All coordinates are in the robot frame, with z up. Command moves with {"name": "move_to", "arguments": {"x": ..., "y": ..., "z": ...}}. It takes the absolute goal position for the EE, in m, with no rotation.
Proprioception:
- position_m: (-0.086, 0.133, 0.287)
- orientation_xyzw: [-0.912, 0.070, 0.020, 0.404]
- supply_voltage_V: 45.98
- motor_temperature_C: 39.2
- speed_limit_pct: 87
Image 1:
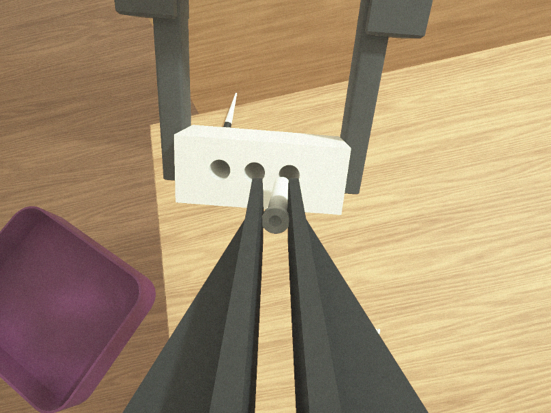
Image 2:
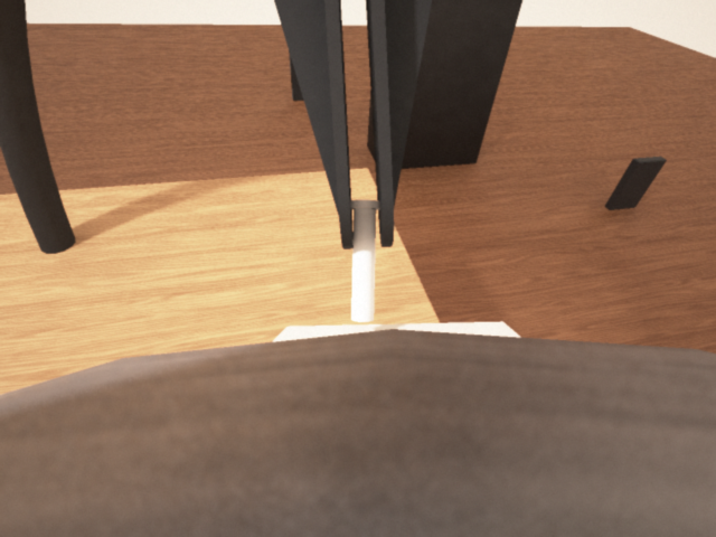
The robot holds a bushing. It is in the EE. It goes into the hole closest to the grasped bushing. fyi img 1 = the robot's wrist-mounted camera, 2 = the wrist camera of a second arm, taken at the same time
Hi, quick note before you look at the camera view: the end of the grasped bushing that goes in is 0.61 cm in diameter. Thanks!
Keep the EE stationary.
{"name": "move_to", "arguments": {"x": -0.086, "y": 0.133, "z": 0.287}}
